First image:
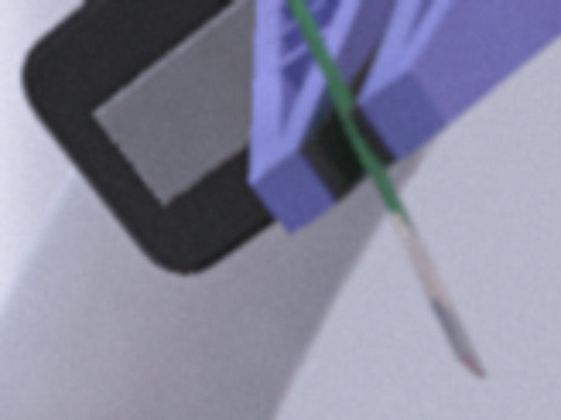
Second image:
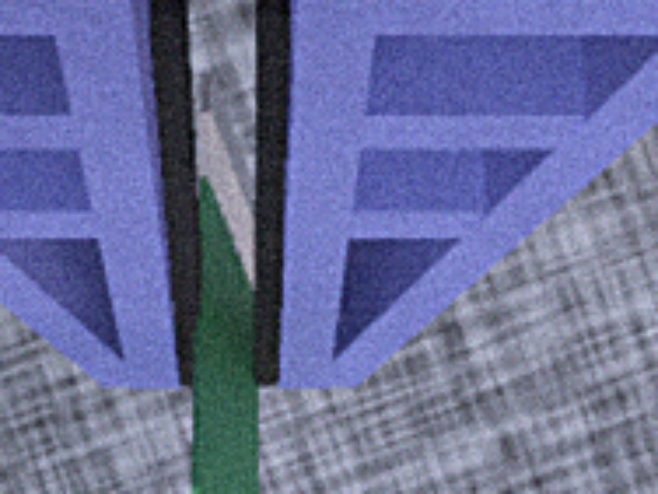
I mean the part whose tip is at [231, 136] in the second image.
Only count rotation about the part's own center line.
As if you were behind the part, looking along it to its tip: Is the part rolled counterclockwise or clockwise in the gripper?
Counterclockwise
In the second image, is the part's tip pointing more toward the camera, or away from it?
Away
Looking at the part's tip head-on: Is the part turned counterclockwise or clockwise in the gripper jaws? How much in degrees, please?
18 deg clockwise
